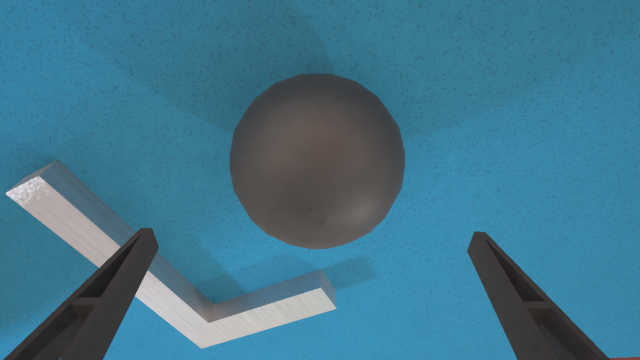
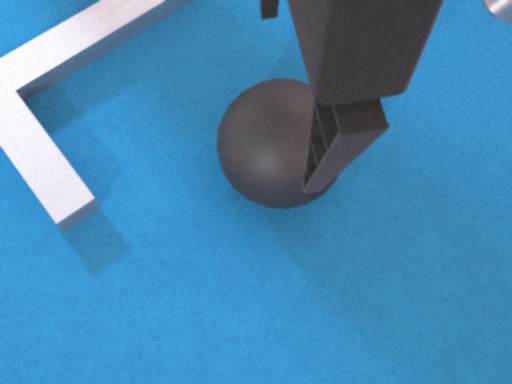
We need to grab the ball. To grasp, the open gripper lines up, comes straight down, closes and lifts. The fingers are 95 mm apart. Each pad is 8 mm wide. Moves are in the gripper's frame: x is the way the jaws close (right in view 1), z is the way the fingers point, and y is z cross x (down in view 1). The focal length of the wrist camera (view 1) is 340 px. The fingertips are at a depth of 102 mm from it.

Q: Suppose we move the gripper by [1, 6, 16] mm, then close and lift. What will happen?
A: It slips out of the fingers as they lift.

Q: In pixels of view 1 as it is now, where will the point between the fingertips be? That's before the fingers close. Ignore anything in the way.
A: [317, 218]

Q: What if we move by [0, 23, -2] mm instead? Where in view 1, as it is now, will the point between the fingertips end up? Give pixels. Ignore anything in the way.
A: [313, 293]
